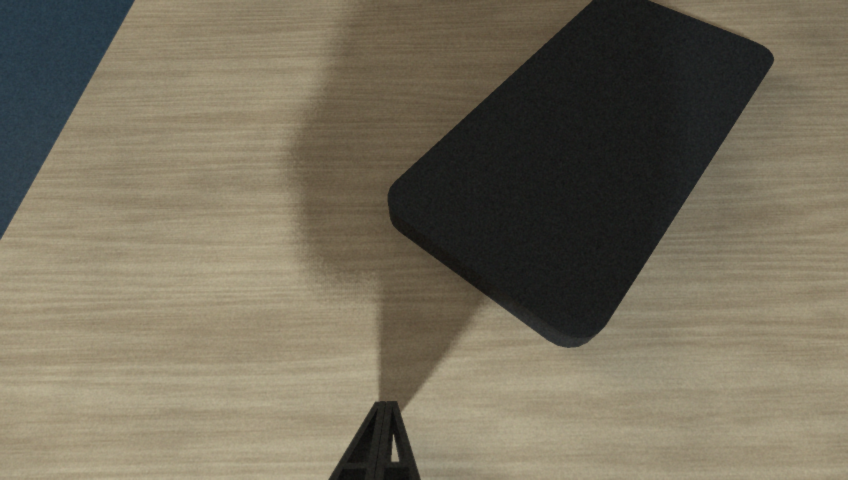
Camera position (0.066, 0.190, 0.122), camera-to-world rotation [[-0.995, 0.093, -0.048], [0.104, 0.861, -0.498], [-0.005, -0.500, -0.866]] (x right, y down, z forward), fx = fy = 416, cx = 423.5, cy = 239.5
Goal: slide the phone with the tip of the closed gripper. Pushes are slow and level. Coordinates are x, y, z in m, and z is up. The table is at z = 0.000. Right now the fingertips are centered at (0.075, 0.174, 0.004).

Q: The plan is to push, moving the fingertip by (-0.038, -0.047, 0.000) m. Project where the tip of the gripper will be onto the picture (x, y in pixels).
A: (495, 244)

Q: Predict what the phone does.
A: It slides along with almost no turn.

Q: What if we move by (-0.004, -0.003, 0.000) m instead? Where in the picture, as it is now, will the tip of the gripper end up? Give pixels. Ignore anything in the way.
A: (399, 399)

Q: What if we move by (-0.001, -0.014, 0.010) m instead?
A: (383, 351)
